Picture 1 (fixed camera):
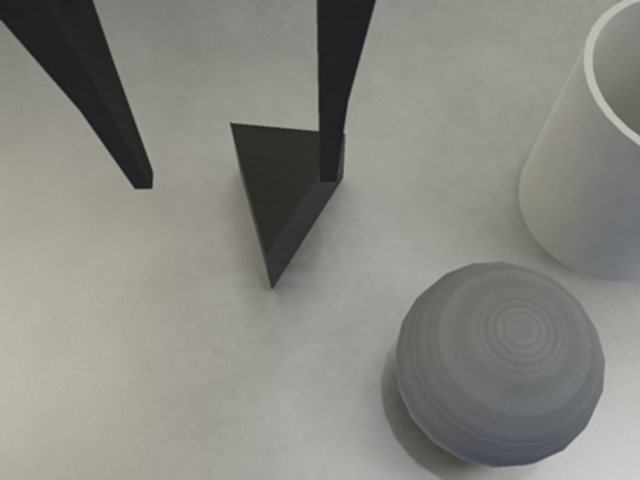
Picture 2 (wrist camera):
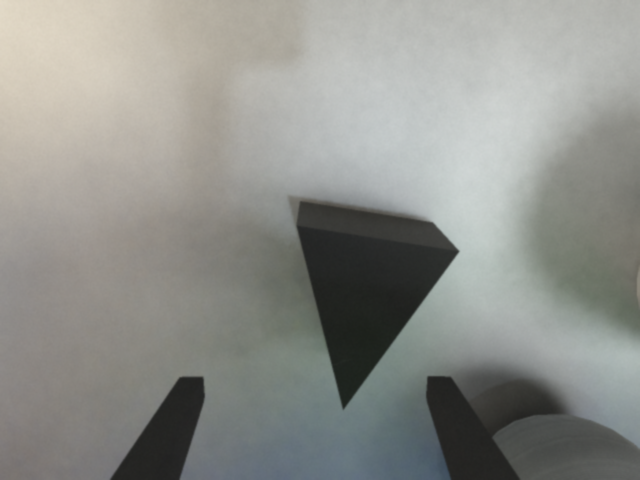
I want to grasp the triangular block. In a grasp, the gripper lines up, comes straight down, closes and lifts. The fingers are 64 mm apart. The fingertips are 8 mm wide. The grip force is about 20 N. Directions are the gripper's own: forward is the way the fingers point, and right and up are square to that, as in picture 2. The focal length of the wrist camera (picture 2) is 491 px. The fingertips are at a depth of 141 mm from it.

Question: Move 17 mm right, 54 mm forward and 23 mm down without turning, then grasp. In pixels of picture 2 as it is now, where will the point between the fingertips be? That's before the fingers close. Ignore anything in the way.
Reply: (356, 361)

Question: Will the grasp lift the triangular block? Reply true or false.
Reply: true
